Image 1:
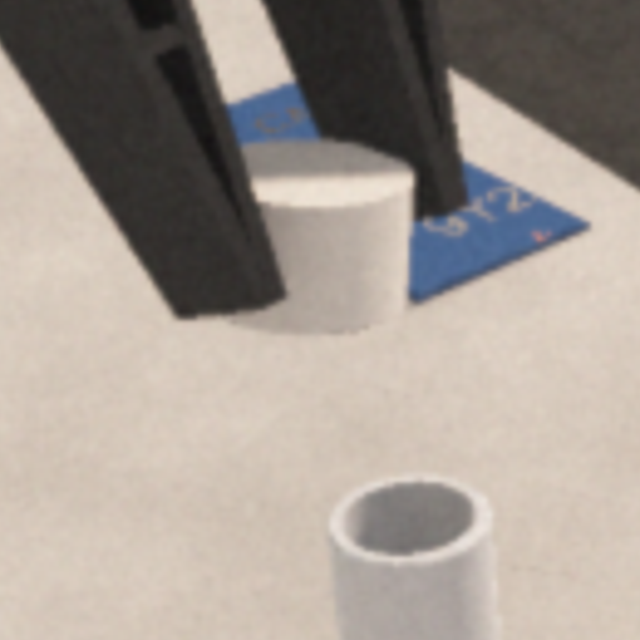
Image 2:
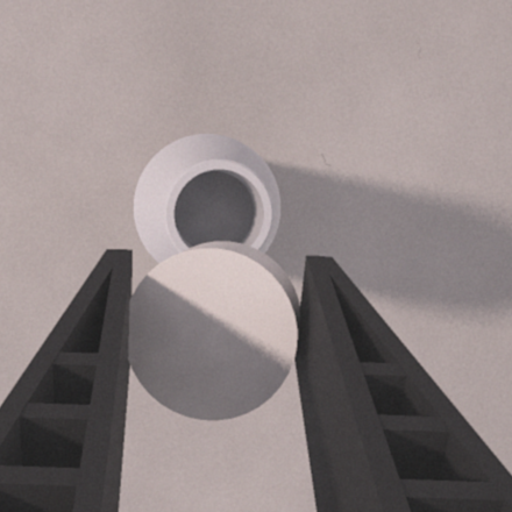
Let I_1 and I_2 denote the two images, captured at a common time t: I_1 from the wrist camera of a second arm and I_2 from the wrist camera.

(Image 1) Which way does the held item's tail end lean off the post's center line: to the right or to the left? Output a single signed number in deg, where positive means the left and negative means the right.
-7
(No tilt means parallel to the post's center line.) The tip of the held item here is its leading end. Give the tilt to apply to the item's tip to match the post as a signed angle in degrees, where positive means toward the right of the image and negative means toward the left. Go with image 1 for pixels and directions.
+7°
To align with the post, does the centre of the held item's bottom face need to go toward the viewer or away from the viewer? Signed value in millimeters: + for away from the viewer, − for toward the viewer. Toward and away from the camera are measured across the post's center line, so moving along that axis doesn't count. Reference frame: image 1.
-8.8
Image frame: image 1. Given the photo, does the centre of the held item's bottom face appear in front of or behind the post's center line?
behind
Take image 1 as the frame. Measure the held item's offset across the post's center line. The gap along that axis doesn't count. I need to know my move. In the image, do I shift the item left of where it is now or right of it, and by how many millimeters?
Right of it, 7.4 mm
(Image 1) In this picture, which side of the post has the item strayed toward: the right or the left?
It has strayed toward the left.
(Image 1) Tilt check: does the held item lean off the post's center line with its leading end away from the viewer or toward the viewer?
toward
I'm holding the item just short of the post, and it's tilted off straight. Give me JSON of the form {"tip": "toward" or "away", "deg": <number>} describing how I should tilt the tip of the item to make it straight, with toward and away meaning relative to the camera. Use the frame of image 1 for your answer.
{"tip": "away", "deg": 7}
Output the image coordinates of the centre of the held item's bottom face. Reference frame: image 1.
(304, 298)
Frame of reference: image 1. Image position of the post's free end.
(409, 517)
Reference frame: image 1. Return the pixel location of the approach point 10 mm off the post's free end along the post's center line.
(401, 421)
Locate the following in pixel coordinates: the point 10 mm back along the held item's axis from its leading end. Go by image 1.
(308, 192)
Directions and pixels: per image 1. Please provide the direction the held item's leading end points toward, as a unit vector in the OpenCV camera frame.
[-0.09, 0.95, 0.29]
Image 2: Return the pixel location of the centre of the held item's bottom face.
(222, 319)
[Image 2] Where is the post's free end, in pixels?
(218, 214)
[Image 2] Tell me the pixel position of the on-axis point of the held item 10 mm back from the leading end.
(211, 332)
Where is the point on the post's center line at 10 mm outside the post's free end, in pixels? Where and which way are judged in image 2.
(223, 216)
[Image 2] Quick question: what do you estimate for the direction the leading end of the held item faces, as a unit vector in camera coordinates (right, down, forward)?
[0.18, -0.13, 0.98]
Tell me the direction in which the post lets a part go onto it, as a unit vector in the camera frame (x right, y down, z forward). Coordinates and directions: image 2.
[0.01, -0.12, 0.99]
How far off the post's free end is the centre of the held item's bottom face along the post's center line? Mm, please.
18.3 mm
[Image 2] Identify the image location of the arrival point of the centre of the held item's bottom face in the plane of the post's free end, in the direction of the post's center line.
(215, 300)
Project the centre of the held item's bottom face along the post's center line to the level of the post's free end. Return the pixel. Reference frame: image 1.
(321, 474)
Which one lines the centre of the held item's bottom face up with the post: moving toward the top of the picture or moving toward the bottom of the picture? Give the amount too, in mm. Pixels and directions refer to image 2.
up, 11.5 mm
